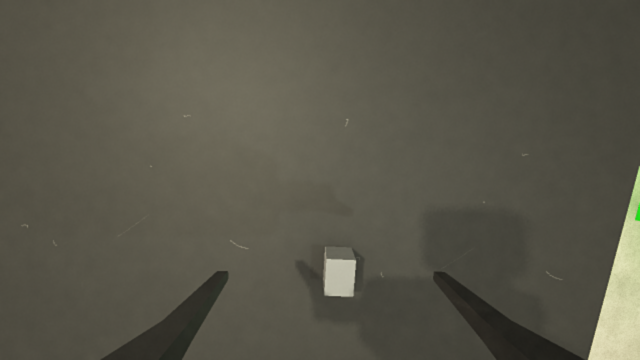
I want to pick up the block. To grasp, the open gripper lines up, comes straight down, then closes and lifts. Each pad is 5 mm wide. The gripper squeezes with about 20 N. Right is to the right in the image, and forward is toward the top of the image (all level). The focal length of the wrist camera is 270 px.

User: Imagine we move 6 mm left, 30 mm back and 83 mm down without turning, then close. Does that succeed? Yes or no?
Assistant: Yes

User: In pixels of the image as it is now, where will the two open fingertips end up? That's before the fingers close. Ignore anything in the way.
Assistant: [253, 261] and [382, 261]

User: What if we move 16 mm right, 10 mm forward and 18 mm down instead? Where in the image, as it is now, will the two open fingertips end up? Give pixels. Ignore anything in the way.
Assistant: [265, 243] and [448, 244]

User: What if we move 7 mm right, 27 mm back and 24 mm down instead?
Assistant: [252, 297] and [425, 297]

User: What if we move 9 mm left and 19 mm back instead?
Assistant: [212, 308] and [414, 308]

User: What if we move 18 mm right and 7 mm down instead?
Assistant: [264, 268] and [459, 269]

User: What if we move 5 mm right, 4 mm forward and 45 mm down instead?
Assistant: [256, 238] and [412, 239]

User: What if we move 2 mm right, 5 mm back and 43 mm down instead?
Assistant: [250, 251] and [407, 252]

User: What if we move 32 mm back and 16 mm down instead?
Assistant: [239, 312] and [418, 312]

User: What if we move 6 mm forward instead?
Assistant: [227, 263] and [433, 264]
